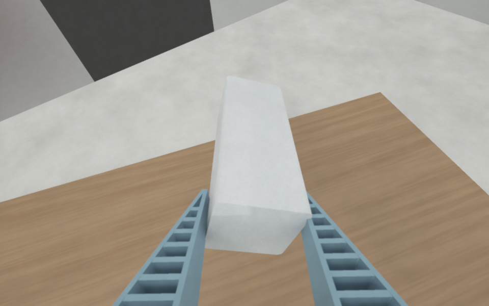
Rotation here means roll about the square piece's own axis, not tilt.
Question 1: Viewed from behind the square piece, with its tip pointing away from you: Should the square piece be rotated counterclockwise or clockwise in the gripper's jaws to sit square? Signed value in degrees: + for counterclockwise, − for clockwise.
16
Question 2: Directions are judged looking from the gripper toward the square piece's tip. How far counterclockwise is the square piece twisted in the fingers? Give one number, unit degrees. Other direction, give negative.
-16
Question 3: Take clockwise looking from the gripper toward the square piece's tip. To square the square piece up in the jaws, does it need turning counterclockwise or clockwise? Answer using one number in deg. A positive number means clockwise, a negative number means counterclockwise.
-16
